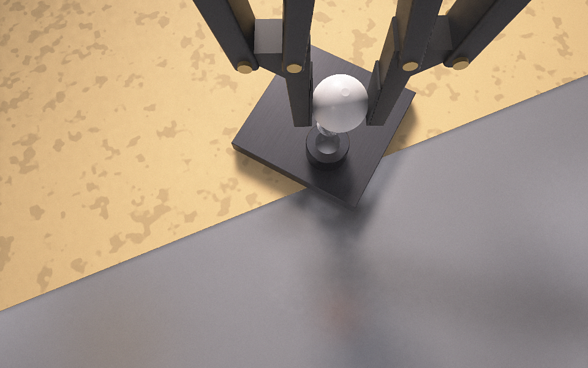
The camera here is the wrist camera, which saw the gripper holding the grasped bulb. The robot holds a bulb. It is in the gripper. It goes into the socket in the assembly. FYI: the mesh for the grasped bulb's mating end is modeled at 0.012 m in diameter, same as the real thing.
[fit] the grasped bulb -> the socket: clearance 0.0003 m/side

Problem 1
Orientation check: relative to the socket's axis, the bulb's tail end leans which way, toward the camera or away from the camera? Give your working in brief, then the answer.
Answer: If it were straight, the bulb would be seen about 26° from end-on
It's seen about 21° from end-on
Its tail end leans 26 - 21 = 5° toward the camera, so its lower end points away from the camera
So: Toward
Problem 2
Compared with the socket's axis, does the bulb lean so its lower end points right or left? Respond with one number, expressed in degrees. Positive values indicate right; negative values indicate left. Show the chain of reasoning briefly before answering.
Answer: Lower end at [329, 125]
30 mm back along its center line: [341, 100]
If it were straight, that would be at [333, 91]
The difference has a component of 9.0 px right
At about 2.51 px/mm, that's 9.0 / 2.51 = 3.6 mm
Its tail end leans asin(3.6 / 30) = 7° that way, so its lower end points left
So: -7
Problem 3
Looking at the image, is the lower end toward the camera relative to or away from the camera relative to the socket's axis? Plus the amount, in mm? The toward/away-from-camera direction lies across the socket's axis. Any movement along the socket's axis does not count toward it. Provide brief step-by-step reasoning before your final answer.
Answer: Lower end at [329, 125], socket at [327, 142]
Gap along the axis ≈ 12.3 mm
Pushed straight in, it lands at [327, 135]
Its miss has a component of 6.3 px away from the camera
Scale that way ≈ 1.84 px/mm
Offset = 6.3 / 1.84 = 3.4 mm
So: Away, 3.4 mm
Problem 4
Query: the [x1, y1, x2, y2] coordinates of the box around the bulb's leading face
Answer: [317, 113, 341, 136]
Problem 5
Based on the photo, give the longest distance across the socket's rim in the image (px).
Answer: 25 px
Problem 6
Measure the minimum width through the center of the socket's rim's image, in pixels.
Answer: 23 px
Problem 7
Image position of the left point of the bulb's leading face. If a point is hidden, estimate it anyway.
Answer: [317, 123]
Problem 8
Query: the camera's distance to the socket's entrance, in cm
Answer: 20.0 cm
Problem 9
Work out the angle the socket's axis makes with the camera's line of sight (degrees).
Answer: 24°
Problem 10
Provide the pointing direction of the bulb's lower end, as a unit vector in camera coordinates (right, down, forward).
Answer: [-0.08, 0.18, 0.98]
